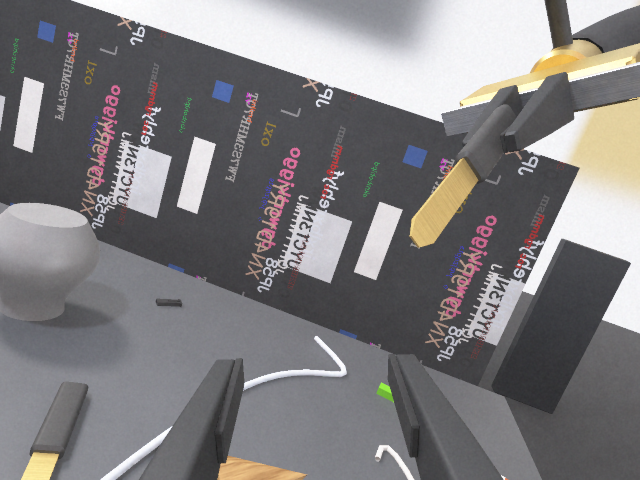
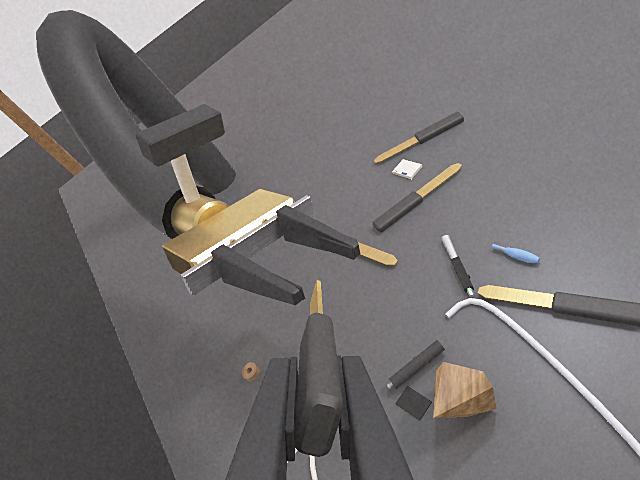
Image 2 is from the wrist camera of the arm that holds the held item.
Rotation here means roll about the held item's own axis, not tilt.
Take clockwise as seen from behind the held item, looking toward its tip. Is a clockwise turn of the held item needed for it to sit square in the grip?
No
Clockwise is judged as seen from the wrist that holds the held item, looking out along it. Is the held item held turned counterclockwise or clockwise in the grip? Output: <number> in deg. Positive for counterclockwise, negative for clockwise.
-16.8
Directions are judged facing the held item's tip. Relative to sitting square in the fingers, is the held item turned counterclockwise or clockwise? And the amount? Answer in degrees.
16.8° counterclockwise
